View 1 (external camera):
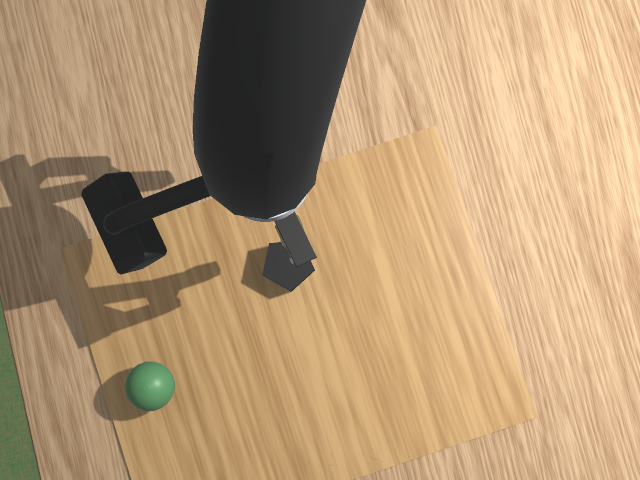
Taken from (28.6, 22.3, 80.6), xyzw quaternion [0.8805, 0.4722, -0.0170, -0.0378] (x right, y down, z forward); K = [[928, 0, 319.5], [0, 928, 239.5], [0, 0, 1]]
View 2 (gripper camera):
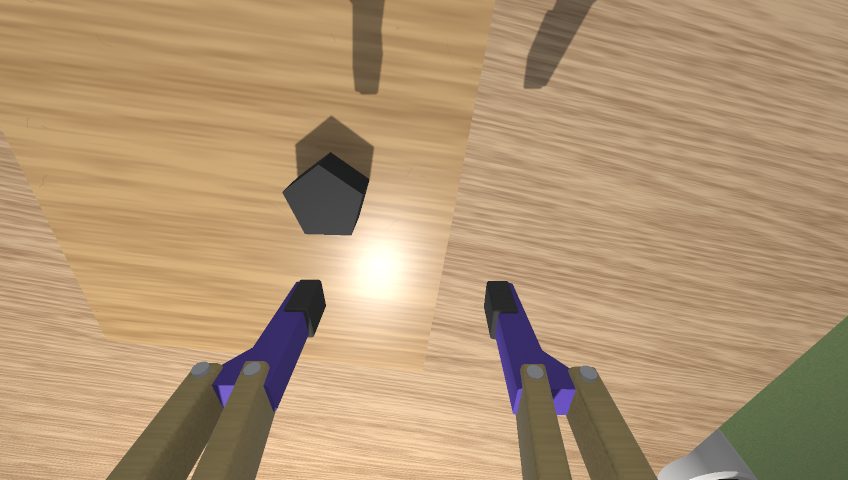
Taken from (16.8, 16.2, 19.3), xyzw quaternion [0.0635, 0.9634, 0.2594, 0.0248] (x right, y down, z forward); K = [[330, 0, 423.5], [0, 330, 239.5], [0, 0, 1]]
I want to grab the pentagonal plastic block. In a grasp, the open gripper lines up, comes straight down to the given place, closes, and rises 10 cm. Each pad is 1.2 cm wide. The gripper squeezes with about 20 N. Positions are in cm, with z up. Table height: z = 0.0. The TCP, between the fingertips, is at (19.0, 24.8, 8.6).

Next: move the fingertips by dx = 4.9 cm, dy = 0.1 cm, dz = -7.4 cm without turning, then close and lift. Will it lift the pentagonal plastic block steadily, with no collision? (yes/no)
yes

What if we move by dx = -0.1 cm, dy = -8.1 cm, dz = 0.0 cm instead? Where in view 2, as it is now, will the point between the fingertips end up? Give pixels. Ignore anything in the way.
(363, 81)

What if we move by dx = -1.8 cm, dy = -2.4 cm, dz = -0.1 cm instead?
(441, 238)

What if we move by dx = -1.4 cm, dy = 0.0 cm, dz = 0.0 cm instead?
(437, 290)

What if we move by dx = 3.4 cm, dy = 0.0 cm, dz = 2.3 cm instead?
(308, 344)
